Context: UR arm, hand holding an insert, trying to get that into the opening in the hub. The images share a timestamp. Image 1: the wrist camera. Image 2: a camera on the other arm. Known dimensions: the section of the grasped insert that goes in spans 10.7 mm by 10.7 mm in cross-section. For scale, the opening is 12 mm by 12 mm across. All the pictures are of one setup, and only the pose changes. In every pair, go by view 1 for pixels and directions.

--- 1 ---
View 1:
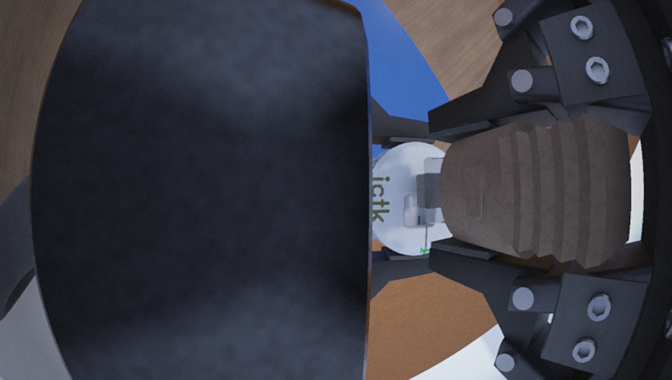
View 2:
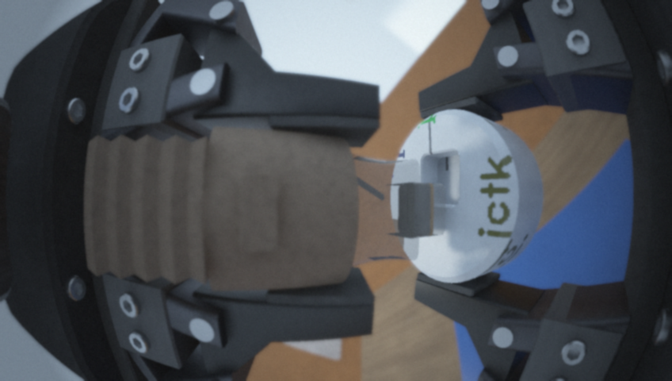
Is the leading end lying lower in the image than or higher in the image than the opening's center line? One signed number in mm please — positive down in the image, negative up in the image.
-7

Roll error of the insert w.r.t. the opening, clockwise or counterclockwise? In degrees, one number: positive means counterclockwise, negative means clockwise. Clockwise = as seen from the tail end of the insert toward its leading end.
2

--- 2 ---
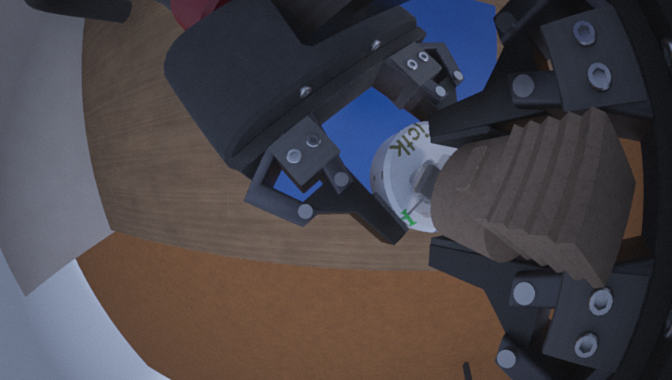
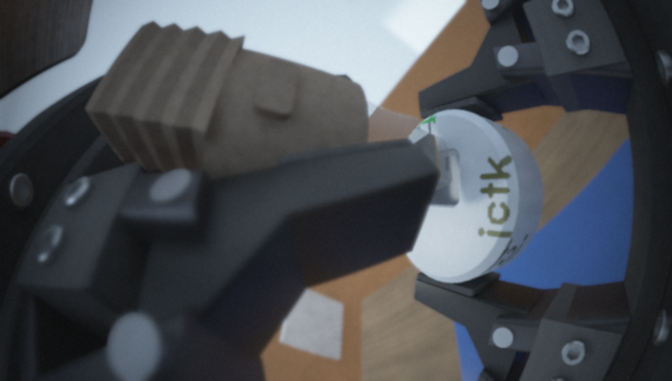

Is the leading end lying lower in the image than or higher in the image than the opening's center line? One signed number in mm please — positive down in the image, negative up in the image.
1

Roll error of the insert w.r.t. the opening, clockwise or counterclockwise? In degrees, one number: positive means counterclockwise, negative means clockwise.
18

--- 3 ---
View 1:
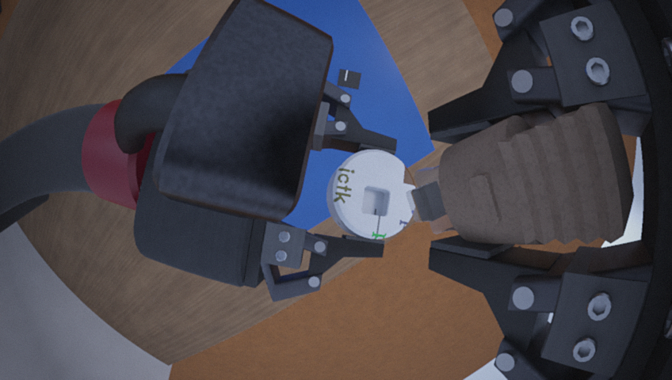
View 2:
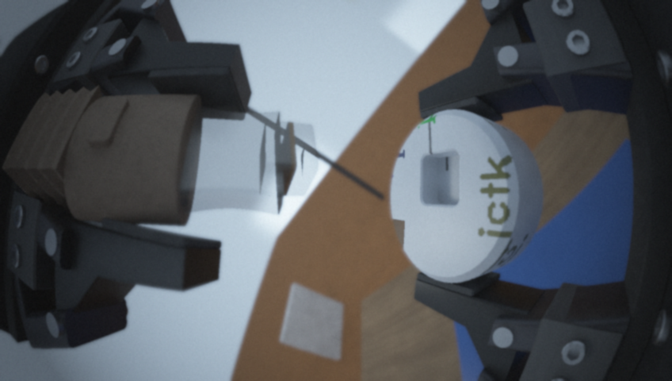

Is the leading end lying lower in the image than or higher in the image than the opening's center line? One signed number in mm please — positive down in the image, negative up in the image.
4

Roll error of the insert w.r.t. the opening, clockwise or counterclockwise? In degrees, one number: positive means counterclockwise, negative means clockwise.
29

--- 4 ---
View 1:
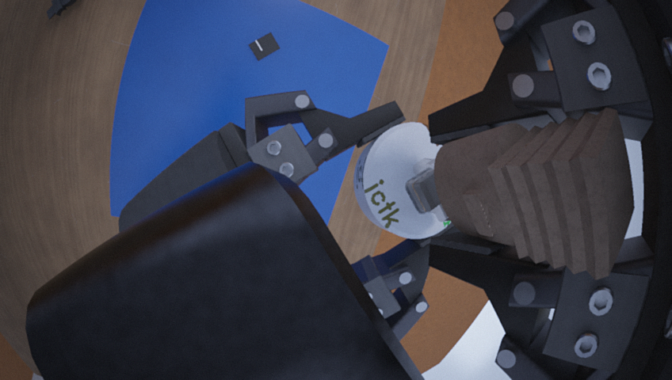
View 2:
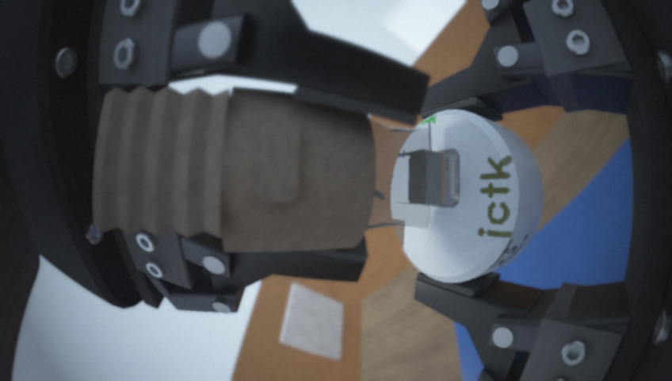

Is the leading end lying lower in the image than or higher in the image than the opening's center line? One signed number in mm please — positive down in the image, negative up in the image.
0

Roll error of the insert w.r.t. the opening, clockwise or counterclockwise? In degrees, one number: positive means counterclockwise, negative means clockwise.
0

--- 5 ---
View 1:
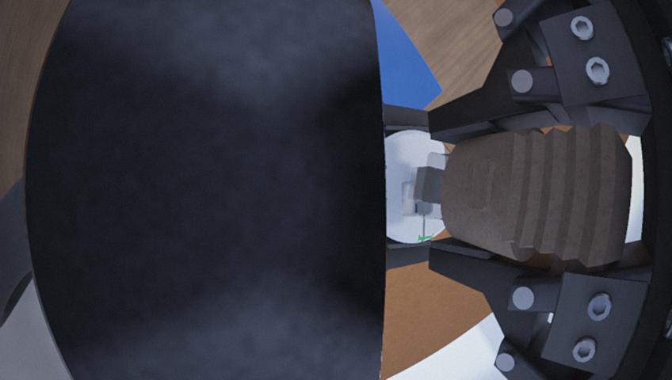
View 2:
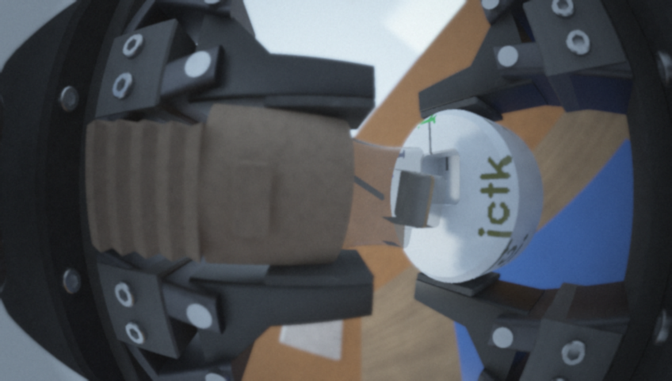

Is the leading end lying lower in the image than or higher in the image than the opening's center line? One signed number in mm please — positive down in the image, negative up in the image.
-5

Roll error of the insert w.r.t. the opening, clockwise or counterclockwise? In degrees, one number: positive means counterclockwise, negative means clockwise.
-11
